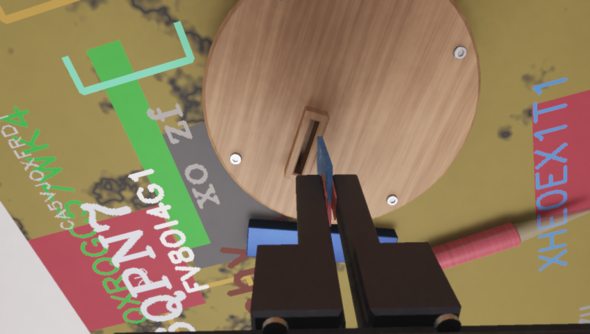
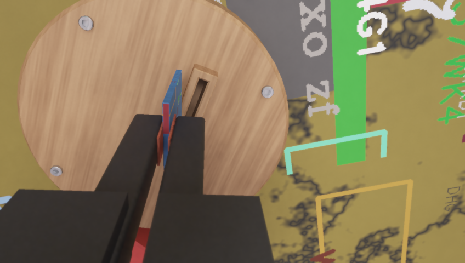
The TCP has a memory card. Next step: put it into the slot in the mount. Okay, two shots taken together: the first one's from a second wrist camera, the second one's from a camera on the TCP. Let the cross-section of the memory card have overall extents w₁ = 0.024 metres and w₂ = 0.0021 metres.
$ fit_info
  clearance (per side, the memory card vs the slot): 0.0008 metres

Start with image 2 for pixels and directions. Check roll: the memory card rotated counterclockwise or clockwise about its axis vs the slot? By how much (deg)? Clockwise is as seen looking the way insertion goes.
counterclockwise, 17°
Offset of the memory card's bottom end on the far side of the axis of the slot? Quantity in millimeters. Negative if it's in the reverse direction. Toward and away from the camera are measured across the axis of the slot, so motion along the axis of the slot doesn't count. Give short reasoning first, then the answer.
Image 2: leading end at [179, 98], slot at [192, 108]
Image 1: leading end at [319, 162], slot at [306, 148]
Let g be the gap along the axis, d the offset away from image 2's camera, and s the offset to the right in image 2
s ≈ -6.2 mm
In image 2 it looks -3.0 mm out along the axis: 0.4 g + 0.92 d + 0.05 s = -3.0
In image 1 it looks 6.8 mm out along the axis: 0.38 g - 0.89 d - 0.26 s = 6.8
Solving: g = 3.4 mm, d = -4.4 mm
Answer: -4.4
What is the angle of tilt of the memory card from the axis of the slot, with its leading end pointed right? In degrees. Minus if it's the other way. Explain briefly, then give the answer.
Leading end at [179, 98]
30 mm back along its center line: [167, 135]
If it were straight, that would be at [170, 133]
The difference has a component of 2.3 px left
At about 3.26 px/mm, that's 2.3 / 3.26 = 0.7 mm
Its back end leans asin(0.7 / 30) = 1° that way, so its leading end points right
Answer: 1
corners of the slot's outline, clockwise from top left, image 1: [311, 120], [319, 122], [301, 175], [293, 173]
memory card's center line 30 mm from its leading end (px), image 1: [328, 195]
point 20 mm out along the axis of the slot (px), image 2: [189, 130]
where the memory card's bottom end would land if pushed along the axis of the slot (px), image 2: [179, 95]
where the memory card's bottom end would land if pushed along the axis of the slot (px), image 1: [318, 159]
